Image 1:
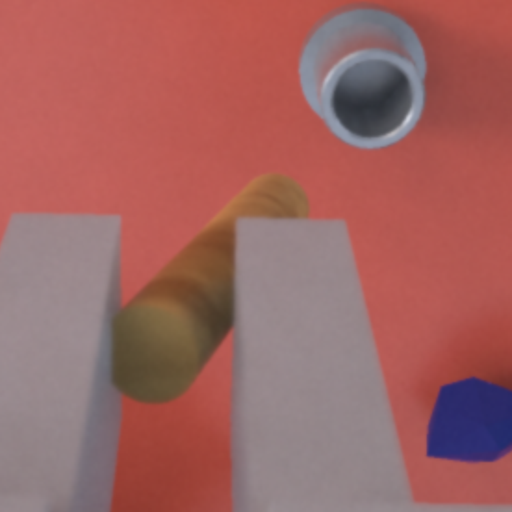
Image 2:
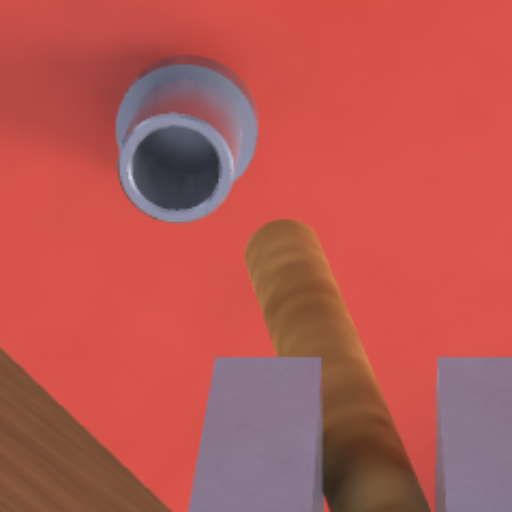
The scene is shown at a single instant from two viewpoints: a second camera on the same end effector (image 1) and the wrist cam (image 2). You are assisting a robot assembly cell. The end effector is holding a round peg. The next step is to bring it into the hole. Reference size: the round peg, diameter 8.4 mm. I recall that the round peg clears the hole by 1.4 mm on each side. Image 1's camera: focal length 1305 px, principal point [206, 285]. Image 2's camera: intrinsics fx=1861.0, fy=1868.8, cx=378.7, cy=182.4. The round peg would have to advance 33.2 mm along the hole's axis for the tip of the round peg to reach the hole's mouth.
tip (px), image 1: [274, 208]
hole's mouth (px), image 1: [373, 100]
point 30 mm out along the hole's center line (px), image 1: [400, 178]
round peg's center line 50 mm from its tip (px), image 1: [158, 344]
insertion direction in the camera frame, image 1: [0.01, -0.44, 0.90]
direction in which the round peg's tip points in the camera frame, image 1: [0.24, -0.28, 0.93]
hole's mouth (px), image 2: [175, 170]
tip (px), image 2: [281, 252]
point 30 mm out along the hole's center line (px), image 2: [147, 265]
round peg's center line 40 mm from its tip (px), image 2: [367, 479]
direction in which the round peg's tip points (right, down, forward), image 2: [-0.24, -0.48, 0.84]
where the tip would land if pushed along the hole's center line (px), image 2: [294, 148]
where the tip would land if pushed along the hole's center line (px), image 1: [264, 118]
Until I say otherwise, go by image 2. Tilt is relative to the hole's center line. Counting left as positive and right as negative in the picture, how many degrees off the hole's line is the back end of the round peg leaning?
-15°
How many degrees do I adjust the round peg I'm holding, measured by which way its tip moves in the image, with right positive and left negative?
15°
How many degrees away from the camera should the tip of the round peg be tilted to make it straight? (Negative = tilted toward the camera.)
6°
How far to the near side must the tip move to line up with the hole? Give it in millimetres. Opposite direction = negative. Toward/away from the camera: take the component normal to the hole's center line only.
-6
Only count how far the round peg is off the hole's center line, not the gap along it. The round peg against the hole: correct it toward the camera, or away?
away
